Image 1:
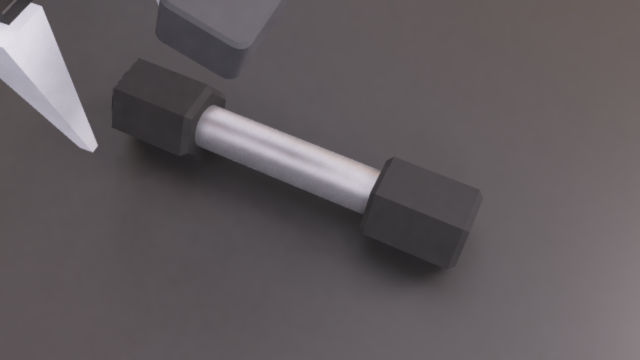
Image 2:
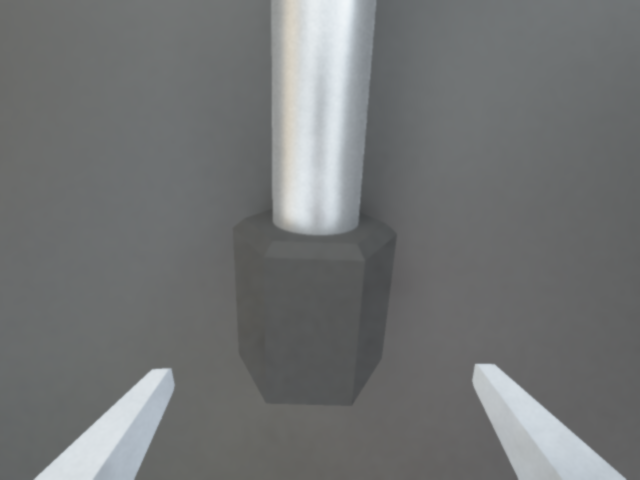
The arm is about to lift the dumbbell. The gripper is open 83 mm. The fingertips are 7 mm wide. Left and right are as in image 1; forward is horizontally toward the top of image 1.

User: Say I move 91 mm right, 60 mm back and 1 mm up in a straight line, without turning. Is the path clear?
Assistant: Yes
